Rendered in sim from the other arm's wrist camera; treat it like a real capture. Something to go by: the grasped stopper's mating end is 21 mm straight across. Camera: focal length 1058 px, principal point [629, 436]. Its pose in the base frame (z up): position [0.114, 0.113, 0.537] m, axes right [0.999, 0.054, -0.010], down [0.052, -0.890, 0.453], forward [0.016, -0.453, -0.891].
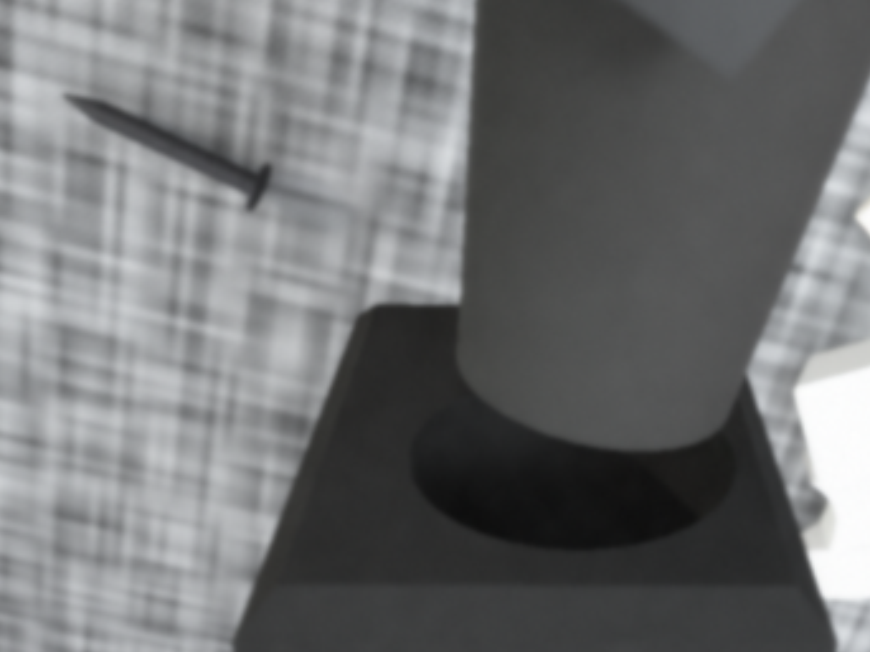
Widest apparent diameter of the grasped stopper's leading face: 277 px
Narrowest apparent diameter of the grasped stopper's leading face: 127 px
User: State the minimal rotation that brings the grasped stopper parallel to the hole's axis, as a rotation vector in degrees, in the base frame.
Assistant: [0, -1, 9]
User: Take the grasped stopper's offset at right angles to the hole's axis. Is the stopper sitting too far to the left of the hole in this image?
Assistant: No
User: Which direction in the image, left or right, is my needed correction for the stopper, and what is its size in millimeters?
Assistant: Left, 1.2 mm
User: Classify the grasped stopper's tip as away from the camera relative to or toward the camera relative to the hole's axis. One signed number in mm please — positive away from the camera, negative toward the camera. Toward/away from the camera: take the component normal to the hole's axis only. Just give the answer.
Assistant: -2.0
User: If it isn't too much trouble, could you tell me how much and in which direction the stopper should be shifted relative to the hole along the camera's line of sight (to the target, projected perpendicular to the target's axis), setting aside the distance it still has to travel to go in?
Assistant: 2.0 mm away from the camera
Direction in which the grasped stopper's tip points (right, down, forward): [-0.22, 0.84, 0.50]
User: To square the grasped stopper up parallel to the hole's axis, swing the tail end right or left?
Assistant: Left
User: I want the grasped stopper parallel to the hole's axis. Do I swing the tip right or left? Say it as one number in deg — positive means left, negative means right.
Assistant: -9
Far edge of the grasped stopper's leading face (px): [596, 316]
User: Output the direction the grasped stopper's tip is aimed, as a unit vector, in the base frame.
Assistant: [-0.16, -0.98, -0.06]
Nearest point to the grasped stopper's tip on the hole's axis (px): [576, 358]
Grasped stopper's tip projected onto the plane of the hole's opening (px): [591, 469]
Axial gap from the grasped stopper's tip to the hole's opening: 7.0 mm
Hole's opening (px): [574, 452]
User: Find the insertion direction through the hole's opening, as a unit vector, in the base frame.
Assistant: [0.00, -1.00, -0.06]
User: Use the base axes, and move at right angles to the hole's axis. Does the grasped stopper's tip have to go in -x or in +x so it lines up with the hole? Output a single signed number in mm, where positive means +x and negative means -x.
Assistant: -1.3
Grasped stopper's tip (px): [595, 374]
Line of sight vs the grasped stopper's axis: 63°
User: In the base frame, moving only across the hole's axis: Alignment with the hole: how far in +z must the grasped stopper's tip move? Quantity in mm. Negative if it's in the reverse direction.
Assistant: -2.0
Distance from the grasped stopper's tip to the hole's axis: 2.4 mm
